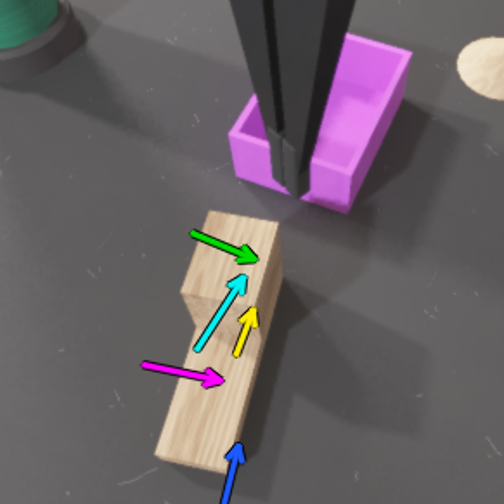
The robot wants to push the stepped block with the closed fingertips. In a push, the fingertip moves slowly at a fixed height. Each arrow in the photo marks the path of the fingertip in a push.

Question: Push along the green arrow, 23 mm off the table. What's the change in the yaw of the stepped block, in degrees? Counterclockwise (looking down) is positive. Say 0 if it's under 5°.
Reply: -26
